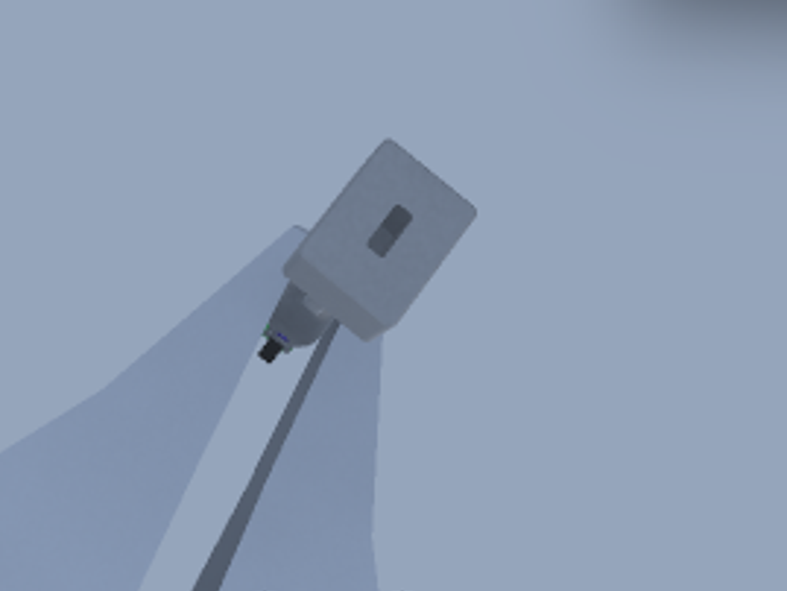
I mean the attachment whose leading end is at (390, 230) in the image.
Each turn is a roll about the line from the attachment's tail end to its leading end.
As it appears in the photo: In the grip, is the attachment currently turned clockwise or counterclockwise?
Clockwise
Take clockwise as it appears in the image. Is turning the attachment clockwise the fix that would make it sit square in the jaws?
No
